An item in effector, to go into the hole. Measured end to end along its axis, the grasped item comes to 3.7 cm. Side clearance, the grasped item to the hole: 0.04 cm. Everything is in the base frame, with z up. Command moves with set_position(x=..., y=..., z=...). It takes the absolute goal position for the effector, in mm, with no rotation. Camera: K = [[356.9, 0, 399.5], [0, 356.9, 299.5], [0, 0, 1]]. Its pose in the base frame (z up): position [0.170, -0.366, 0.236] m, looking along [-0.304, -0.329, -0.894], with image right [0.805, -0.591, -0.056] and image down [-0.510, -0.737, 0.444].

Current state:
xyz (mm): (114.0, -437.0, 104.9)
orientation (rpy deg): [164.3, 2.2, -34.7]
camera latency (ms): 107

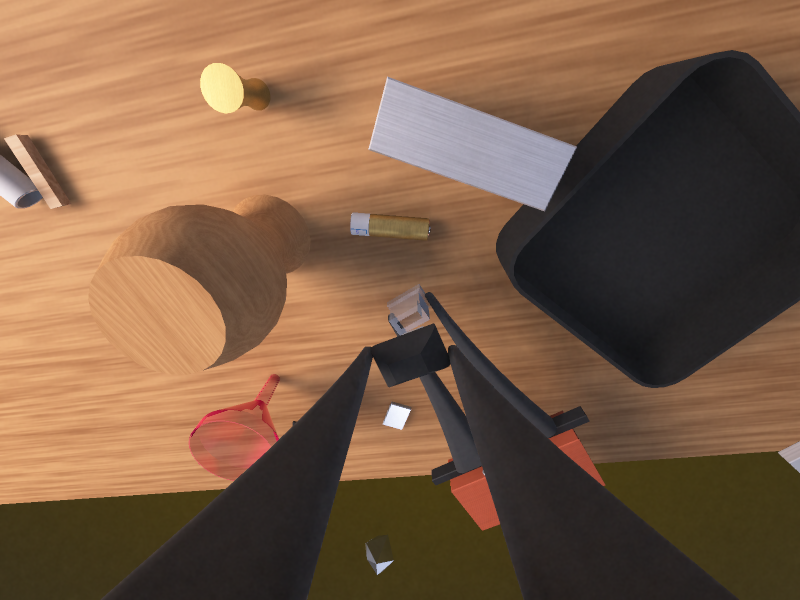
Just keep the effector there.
set_position(x=114.0, y=-437.0, z=104.9)
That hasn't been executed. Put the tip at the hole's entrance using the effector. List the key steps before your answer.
Now at (114.0, -437.0, 104.9)
Move by (-1.3, 3.3, -8.4)
x: 114.0 - 1.3 = 112.7
y: -437.0 + 3.3 = -433.7
z: 104.9 - 8.4 = 96.5
Final answer: set_position(x=112.7, y=-433.7, z=96.5)
